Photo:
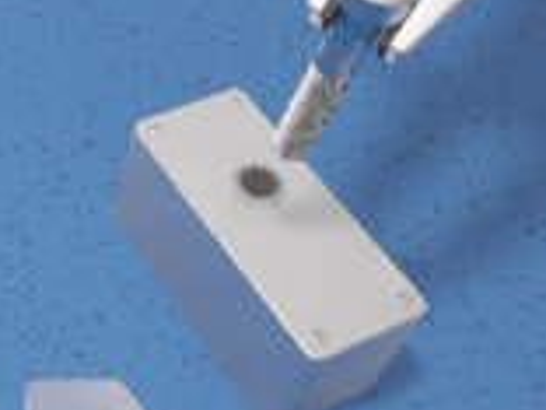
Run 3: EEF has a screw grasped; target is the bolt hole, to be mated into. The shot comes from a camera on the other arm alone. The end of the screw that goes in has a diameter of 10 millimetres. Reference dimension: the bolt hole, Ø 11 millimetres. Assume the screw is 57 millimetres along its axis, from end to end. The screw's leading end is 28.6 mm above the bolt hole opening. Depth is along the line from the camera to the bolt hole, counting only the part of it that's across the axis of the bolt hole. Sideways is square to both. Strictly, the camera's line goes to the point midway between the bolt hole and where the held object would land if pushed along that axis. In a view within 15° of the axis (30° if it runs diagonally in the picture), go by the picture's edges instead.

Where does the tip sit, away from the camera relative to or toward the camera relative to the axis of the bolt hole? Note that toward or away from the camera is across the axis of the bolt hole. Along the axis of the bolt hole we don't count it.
Toward
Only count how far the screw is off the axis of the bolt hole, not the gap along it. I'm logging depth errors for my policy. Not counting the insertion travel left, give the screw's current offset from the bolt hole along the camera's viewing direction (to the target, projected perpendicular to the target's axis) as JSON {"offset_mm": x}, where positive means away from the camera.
{"offset_mm": -12.5}
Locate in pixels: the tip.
(288, 147)
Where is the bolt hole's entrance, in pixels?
(258, 182)
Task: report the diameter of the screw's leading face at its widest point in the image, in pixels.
39
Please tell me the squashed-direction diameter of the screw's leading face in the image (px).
28
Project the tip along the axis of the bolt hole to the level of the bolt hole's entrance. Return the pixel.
(256, 217)
